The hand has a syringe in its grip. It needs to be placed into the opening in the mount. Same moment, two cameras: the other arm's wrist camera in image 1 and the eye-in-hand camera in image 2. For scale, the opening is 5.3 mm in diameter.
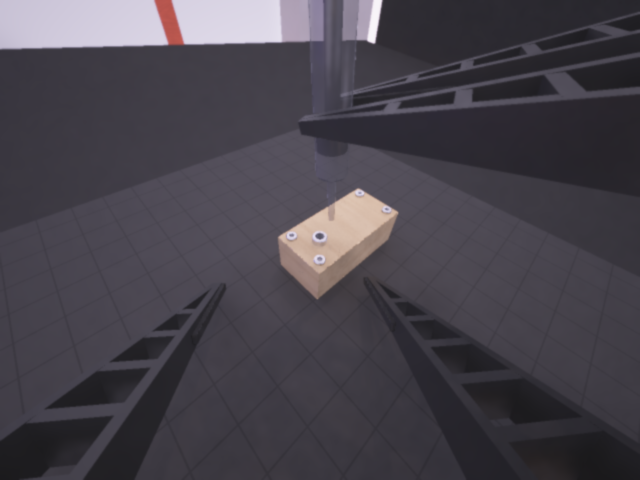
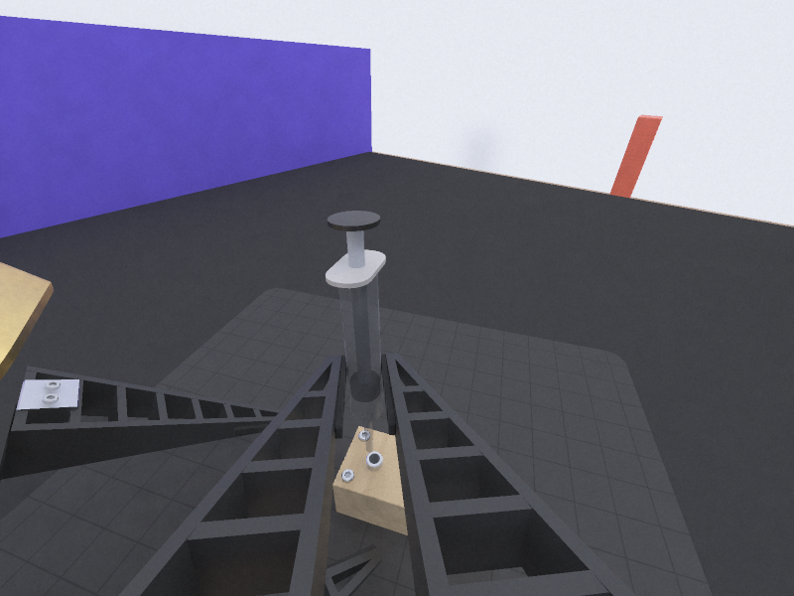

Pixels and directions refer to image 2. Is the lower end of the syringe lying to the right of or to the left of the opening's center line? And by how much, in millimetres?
left, 2.0 mm

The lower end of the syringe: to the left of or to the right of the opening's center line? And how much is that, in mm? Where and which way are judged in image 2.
left, 2.0 mm

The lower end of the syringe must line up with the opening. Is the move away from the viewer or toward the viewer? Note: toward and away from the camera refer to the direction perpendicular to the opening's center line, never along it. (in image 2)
away

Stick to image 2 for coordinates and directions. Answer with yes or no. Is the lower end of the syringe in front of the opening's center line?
yes

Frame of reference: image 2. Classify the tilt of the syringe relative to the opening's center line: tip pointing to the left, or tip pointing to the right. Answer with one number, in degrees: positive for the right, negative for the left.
1

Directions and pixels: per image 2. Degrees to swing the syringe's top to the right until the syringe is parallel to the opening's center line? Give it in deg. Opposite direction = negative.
1

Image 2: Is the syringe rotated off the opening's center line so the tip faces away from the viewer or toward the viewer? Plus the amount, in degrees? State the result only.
toward, 4°

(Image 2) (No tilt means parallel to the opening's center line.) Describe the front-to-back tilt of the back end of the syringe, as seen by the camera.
Leaning away from the camera
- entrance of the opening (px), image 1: (319, 236)
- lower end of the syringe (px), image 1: (331, 218)
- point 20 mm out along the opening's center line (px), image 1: (321, 207)
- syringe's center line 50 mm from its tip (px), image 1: (332, 105)
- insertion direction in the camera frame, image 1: [-0.05, 0.67, 0.74]
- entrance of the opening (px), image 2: (374, 458)
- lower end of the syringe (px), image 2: (369, 449)
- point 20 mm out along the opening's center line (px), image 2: (373, 433)
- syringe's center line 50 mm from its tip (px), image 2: (363, 361)
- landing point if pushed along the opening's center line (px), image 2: (370, 471)
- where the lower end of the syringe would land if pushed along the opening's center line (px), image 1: (328, 242)
